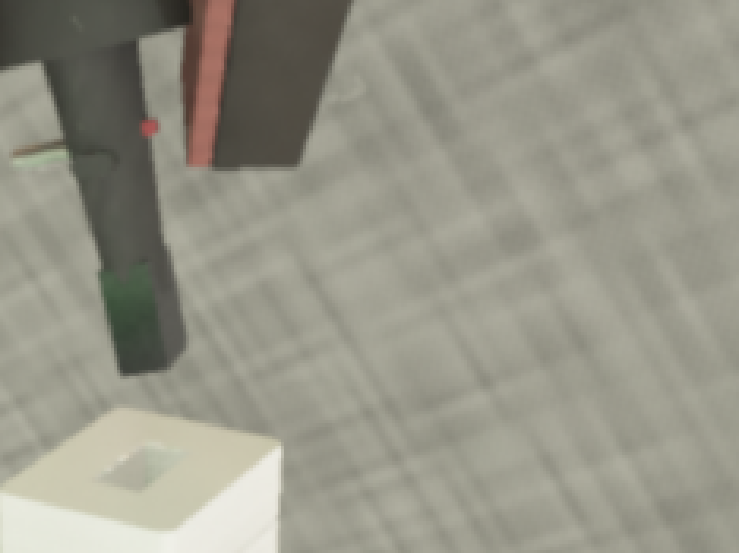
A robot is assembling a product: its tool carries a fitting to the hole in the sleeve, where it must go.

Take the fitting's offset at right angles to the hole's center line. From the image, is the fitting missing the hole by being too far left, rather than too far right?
No
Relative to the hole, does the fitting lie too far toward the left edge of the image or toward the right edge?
It lies too far toward the right edge.
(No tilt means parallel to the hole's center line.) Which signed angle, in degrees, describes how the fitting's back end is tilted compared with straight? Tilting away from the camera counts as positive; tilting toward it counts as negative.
+11°
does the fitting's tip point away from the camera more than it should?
no
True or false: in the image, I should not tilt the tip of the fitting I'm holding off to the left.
False
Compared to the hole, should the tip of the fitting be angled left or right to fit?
Left.
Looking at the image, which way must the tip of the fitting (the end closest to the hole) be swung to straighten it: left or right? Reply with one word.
left
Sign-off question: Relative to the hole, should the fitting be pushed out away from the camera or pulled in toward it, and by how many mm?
Out away from the camera, 1.9 mm
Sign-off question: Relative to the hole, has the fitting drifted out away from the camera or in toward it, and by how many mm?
In toward the camera, 1.9 mm
